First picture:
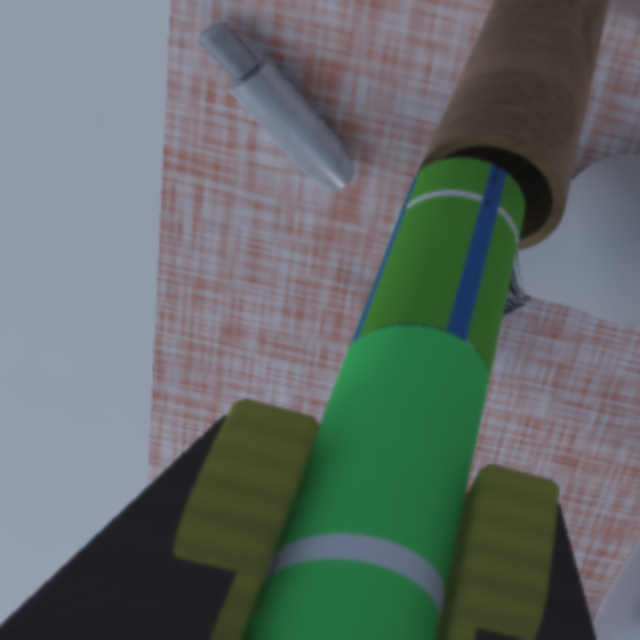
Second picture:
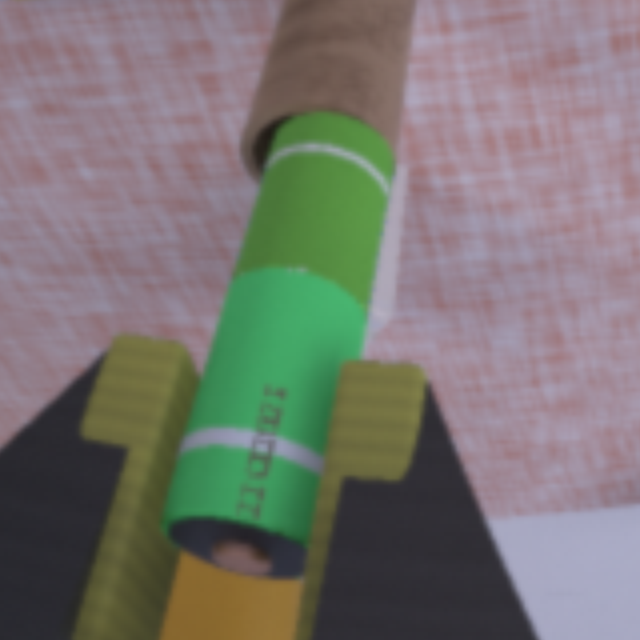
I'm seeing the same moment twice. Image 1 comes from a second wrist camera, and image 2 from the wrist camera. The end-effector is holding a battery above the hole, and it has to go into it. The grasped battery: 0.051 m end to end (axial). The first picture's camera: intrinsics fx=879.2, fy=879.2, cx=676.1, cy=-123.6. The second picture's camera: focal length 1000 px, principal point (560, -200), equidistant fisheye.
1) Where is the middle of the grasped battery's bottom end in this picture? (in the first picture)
(467, 200)
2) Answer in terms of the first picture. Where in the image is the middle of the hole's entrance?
(490, 196)
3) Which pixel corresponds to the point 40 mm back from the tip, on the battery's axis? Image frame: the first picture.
(360, 567)
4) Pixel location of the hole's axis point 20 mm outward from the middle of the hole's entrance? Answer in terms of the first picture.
(444, 338)
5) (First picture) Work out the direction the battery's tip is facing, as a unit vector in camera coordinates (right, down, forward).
[0.00, -0.41, 0.91]
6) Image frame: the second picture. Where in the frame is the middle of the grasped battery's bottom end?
(334, 155)
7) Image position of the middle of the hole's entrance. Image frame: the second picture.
(316, 161)
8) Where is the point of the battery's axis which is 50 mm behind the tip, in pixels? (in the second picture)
(242, 550)
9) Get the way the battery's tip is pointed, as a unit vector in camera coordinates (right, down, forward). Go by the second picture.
[0.00, -0.41, 0.91]
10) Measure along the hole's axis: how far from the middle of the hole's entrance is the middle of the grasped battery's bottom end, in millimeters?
0.4 mm
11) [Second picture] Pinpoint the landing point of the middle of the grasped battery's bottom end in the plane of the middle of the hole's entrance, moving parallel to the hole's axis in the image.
(335, 152)
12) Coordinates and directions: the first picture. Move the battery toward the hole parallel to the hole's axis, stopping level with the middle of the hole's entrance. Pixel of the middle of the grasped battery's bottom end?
(468, 198)
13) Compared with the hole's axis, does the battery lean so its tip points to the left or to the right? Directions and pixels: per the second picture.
right
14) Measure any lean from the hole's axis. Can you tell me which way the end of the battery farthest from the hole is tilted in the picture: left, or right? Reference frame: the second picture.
Left
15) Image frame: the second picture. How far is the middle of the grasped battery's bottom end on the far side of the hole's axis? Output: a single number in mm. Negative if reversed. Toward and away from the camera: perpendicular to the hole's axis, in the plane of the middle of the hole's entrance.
-2.1
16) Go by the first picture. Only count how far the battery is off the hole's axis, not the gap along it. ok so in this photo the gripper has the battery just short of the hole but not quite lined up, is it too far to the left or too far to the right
too far to the left
